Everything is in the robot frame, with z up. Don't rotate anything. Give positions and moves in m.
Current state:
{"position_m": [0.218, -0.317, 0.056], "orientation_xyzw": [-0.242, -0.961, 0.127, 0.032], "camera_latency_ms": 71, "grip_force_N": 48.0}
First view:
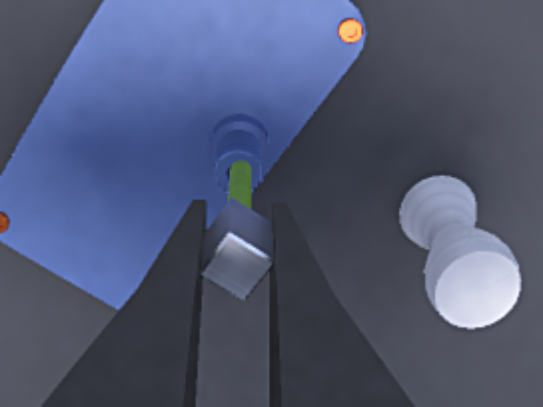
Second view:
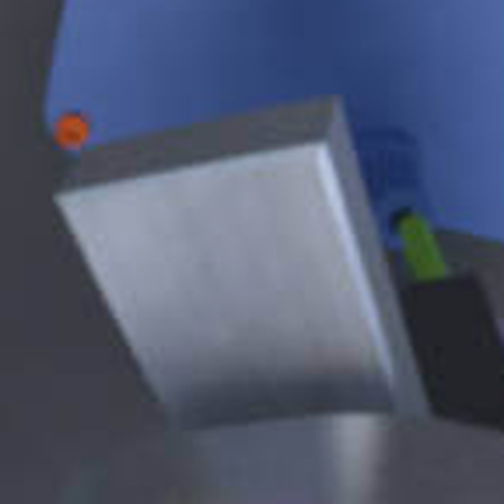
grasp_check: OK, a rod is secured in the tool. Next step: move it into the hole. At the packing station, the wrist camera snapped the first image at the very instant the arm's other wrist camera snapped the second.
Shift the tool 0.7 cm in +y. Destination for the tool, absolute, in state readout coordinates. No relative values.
[0.218, -0.310, 0.056]
